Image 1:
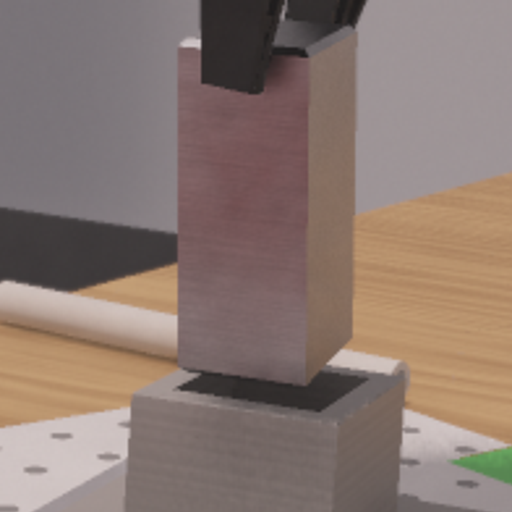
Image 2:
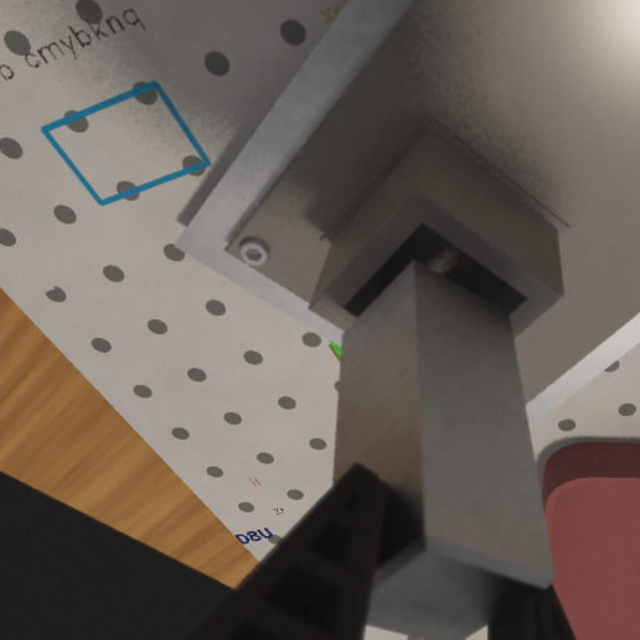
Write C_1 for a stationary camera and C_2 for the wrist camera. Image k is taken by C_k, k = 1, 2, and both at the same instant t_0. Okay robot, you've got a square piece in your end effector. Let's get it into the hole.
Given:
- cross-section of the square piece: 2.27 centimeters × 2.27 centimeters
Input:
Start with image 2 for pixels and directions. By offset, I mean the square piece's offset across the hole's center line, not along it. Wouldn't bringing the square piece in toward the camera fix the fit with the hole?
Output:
Yes
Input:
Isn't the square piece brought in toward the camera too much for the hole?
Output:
No
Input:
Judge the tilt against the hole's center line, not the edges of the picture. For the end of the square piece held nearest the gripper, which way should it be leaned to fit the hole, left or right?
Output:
left
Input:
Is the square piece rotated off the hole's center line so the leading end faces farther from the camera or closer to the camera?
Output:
Closer
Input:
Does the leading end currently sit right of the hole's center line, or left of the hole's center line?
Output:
Left
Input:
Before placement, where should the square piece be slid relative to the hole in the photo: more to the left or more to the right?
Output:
It should be slid more to the right.
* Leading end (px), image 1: (267, 358)
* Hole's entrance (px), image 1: (274, 383)
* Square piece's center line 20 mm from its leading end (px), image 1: (268, 245)
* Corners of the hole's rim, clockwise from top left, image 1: (172, 389), (233, 357), (370, 378), (319, 412)
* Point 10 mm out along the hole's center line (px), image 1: (278, 324)
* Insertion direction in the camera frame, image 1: [-0.07, 1.00, 0.02]
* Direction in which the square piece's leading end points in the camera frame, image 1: [-0.02, 0.99, 0.17]
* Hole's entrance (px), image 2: (434, 303)
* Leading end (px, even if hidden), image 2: (425, 319)
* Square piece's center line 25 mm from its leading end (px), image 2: (431, 421)
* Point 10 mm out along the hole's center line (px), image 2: (430, 335)
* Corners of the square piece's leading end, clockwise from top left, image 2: (415, 262), (499, 310), (435, 370), (351, 329)
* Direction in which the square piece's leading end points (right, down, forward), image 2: [-0.11, -0.67, 0.73]
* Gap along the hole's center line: 3.9 mm
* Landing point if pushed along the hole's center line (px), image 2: (427, 307)
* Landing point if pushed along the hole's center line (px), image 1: (265, 381)
